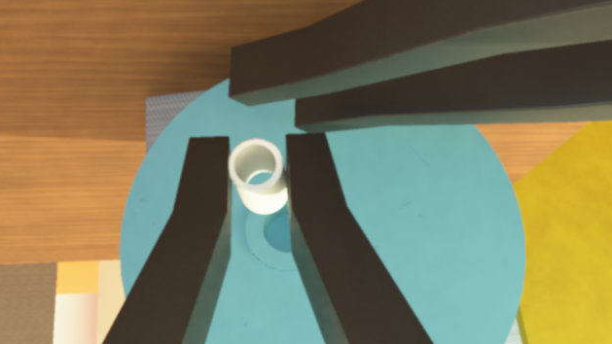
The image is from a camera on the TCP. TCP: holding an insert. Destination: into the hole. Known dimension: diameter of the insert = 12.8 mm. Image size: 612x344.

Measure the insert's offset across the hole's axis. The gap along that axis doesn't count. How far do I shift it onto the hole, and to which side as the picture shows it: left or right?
3.6 mm to the right

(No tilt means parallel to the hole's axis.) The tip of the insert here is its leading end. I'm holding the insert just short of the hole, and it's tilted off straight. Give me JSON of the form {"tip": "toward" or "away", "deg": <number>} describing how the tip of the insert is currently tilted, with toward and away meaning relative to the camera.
{"tip": "away", "deg": 5.5}

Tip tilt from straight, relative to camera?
5.5° away from the camera.

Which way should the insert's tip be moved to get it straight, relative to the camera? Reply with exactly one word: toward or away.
toward
